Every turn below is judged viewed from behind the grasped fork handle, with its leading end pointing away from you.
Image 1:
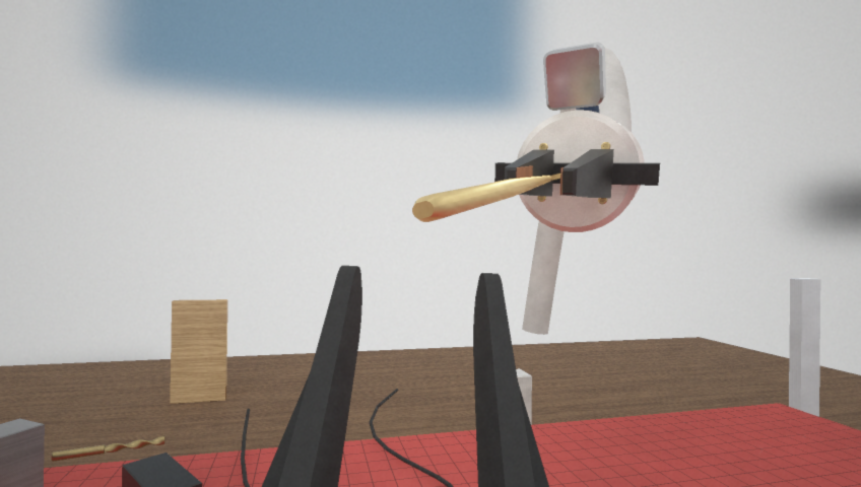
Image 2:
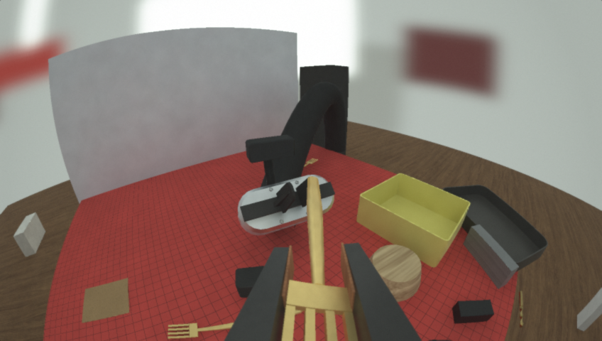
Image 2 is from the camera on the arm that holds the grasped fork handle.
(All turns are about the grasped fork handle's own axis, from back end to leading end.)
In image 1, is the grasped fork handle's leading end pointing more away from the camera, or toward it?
toward
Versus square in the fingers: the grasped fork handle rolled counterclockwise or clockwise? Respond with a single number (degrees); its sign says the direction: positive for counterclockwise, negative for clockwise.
-15.6
